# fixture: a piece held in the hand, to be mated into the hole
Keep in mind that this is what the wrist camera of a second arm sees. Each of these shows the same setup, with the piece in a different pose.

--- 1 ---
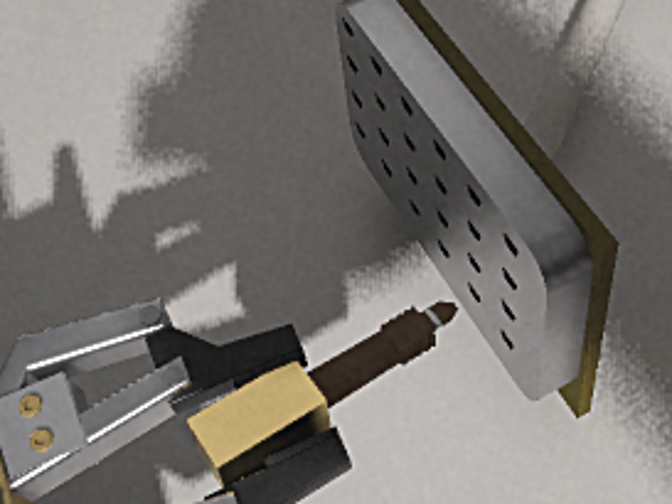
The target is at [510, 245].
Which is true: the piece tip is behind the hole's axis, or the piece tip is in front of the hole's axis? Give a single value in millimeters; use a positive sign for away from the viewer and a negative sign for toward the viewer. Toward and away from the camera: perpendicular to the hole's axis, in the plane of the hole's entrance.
-4.6
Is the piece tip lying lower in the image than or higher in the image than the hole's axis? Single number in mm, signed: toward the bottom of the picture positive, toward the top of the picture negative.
7.1
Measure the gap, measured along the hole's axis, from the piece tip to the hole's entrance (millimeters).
20.8 mm

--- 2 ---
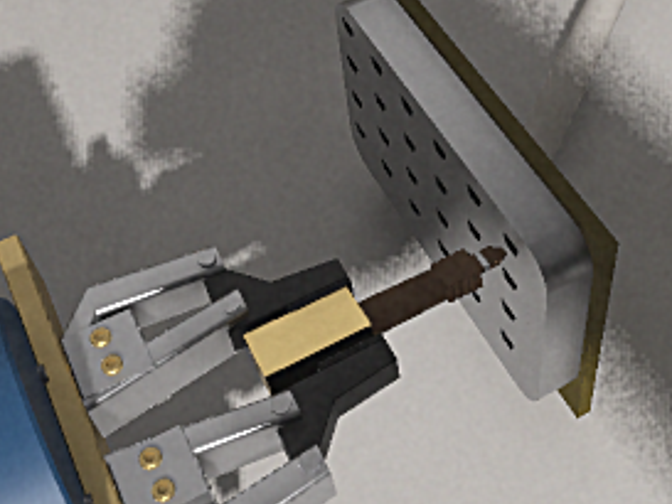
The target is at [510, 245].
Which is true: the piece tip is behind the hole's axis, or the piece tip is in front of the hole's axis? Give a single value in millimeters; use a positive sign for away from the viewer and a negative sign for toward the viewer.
1.2
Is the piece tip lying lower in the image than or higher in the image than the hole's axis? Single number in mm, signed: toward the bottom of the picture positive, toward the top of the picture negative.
0.7
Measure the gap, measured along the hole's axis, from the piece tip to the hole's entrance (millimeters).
1.7 mm

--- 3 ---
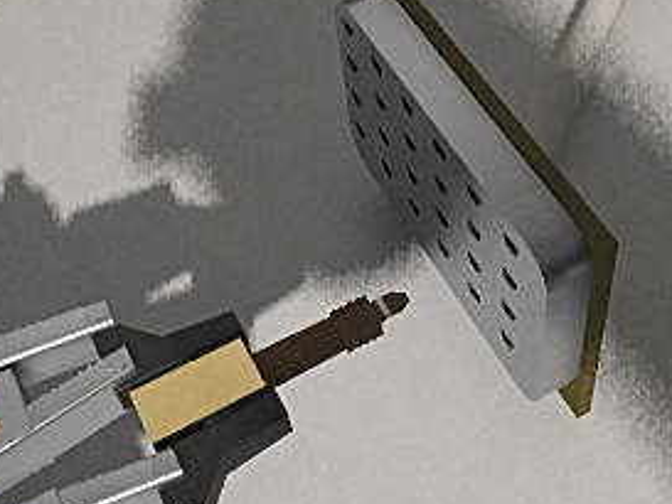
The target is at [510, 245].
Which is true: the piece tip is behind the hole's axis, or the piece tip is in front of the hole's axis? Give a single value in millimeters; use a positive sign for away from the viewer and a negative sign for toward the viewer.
0.0
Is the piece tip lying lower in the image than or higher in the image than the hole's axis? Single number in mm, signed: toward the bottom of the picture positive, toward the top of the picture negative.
0.0
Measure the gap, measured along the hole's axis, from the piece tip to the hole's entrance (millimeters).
29.3 mm

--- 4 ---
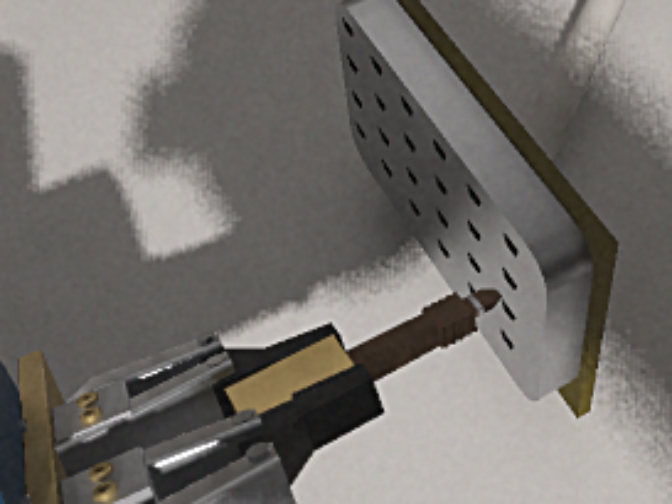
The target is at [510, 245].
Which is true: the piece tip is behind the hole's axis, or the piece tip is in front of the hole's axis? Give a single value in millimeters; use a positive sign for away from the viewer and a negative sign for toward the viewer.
-8.3
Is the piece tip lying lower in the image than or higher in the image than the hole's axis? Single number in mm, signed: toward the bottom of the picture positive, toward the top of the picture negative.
9.2
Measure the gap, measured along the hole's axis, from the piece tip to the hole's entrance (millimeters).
10.8 mm

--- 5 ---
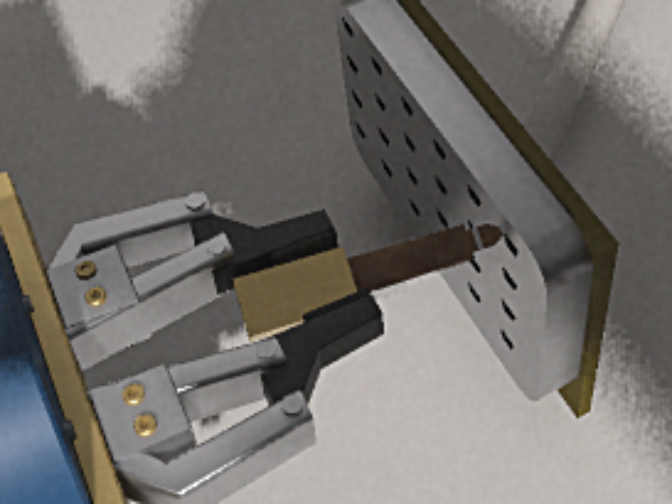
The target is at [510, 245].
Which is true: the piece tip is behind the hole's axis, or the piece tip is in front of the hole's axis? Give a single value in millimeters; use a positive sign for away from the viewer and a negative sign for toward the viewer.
1.0
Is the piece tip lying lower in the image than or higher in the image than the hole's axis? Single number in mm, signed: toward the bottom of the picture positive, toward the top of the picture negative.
-4.1
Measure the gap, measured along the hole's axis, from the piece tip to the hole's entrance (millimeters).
0.3 mm

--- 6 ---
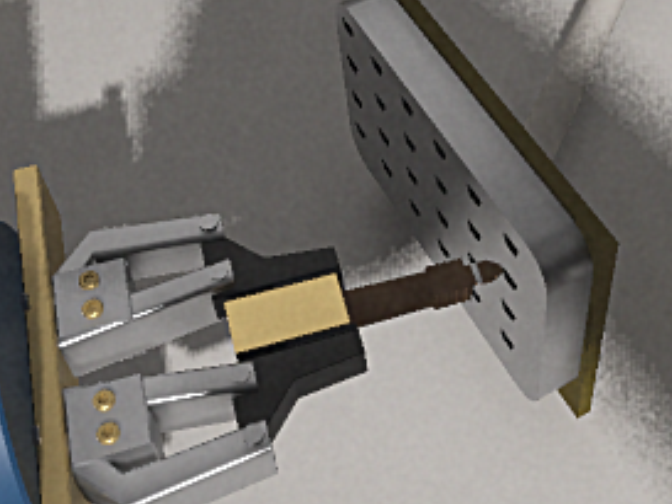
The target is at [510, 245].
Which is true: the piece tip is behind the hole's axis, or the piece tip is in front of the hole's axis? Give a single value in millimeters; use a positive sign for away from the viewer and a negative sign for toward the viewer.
-2.4
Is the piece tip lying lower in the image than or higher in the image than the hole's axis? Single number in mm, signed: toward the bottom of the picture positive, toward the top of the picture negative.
4.2
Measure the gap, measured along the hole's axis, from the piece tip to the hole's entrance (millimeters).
5.6 mm

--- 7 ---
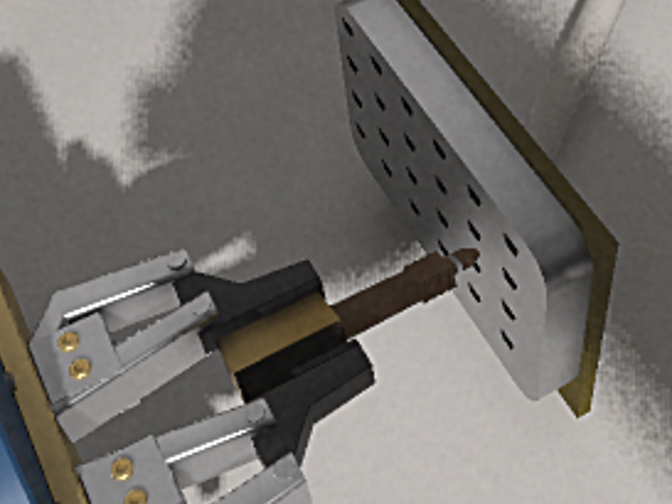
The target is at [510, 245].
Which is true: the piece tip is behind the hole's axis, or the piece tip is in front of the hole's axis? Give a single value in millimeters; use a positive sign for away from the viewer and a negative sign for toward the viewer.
1.9
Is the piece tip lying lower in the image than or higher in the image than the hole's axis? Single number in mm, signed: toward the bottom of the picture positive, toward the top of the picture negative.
-2.1
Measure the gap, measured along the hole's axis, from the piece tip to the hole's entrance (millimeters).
7.8 mm

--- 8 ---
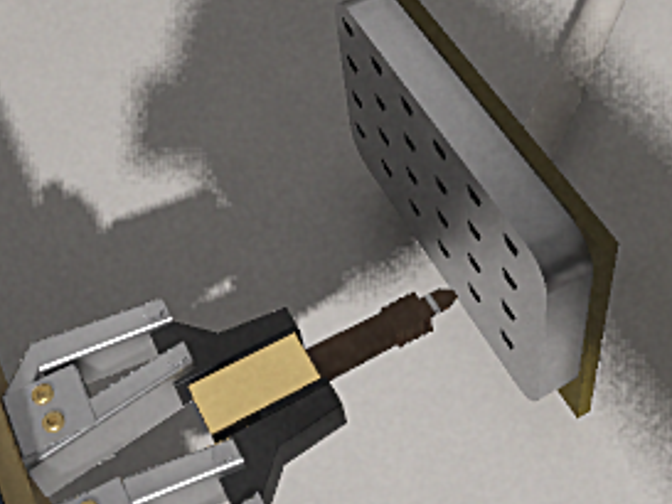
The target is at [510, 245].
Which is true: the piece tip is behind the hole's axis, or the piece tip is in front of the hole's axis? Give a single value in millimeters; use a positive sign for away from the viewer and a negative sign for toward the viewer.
3.3
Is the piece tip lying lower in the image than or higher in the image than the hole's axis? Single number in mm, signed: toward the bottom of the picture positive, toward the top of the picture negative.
4.5
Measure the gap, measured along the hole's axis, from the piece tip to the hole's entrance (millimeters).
17.3 mm
